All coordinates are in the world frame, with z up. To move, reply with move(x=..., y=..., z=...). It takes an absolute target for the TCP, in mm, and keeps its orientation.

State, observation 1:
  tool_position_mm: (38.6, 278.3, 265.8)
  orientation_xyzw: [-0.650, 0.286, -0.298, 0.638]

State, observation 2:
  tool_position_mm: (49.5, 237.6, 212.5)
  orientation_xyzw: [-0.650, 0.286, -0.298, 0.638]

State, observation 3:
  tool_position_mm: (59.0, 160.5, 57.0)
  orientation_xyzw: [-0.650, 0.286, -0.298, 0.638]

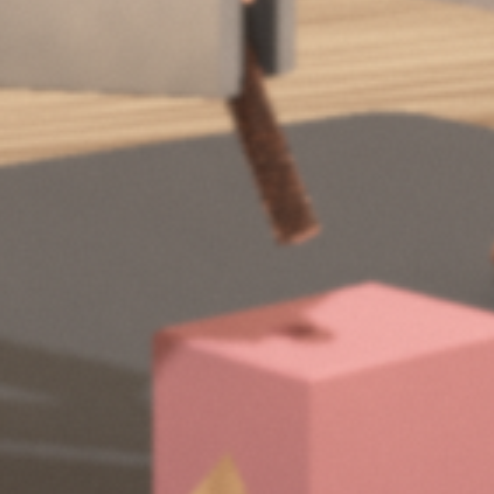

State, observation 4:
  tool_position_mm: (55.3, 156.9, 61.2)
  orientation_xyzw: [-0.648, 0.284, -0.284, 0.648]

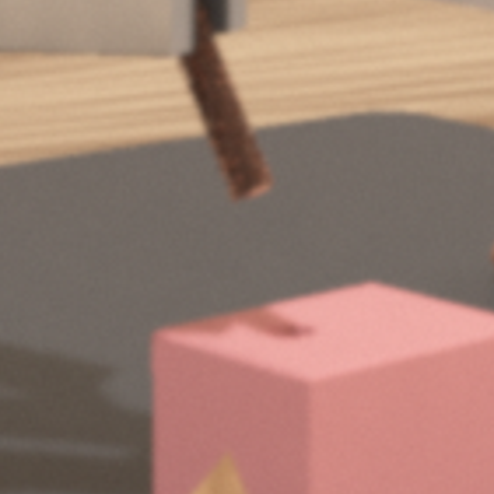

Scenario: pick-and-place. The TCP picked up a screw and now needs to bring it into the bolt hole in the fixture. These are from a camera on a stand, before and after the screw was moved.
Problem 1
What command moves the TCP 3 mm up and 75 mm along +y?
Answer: move(x=55.3, y=231.9, z=64.2)
